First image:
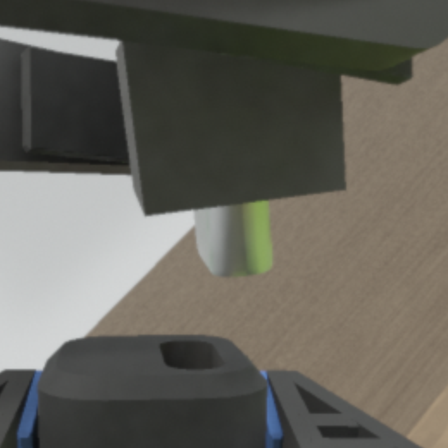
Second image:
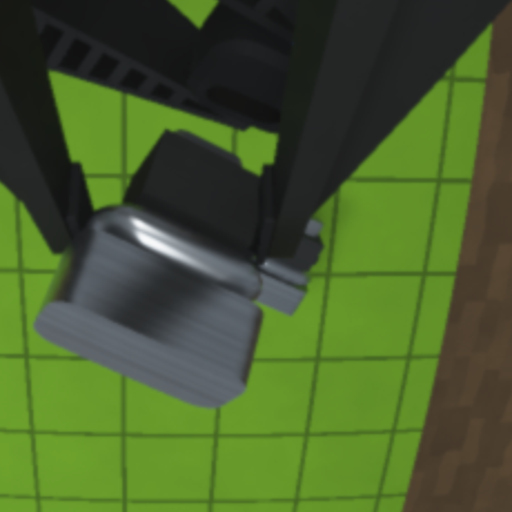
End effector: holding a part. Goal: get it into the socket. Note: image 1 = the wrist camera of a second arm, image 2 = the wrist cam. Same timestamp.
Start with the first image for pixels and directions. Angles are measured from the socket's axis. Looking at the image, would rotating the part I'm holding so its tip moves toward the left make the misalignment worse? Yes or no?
No
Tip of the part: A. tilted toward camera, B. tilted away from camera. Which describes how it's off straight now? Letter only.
B
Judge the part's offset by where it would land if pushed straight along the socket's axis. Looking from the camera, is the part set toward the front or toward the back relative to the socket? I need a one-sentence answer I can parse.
It is set toward the front.
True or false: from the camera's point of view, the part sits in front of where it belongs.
True
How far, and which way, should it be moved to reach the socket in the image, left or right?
4.5 mm left
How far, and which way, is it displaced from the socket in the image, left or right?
4.5 mm right
